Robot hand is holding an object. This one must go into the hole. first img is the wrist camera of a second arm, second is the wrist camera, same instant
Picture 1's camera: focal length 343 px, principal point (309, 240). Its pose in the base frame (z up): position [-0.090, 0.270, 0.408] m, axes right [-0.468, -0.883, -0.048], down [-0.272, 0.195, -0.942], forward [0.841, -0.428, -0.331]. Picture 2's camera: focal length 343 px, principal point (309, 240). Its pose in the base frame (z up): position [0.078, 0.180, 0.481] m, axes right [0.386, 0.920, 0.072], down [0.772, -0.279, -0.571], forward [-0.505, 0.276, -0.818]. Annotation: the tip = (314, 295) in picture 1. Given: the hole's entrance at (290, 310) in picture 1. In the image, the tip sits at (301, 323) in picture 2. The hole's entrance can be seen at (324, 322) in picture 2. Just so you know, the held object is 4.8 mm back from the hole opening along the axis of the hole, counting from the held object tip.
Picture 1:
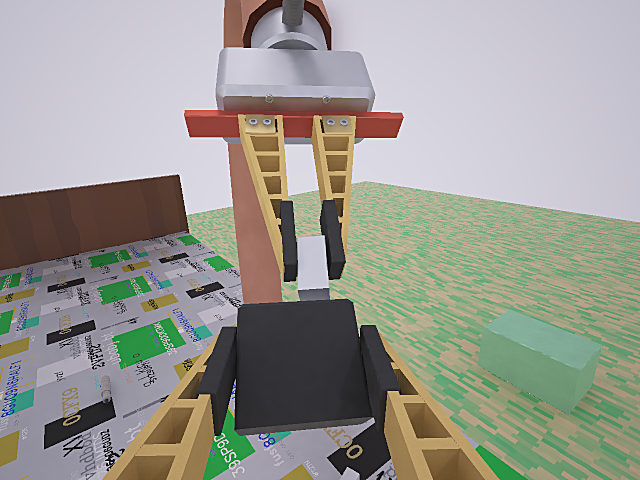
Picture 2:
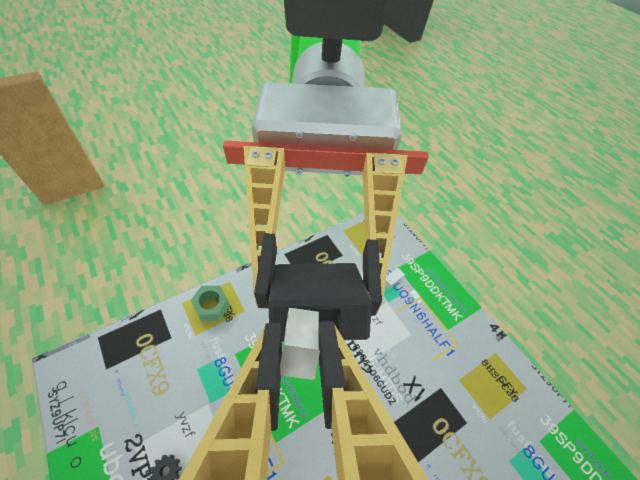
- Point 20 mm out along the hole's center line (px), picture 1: (288, 269)
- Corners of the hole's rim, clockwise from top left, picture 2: (309, 309), (339, 309), (339, 335), (309, 335)
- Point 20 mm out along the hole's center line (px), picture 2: (328, 349)
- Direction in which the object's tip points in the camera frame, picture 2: [0.02, -0.31, 0.95]
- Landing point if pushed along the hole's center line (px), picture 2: (301, 317)
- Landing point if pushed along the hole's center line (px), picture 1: (315, 305)

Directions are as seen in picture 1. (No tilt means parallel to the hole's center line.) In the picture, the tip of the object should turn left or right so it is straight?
right

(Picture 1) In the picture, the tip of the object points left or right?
left

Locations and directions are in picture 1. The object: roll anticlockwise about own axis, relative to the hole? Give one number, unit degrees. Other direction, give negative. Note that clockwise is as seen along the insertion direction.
-9

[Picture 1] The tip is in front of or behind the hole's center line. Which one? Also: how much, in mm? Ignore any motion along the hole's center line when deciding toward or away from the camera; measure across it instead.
2.0 mm in front

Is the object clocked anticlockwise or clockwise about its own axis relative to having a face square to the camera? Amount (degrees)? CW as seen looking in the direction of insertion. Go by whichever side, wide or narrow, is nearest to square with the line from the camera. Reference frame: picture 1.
2° clockwise

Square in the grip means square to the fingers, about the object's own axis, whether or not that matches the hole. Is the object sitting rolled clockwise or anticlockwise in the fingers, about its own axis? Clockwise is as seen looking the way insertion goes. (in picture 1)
Clockwise
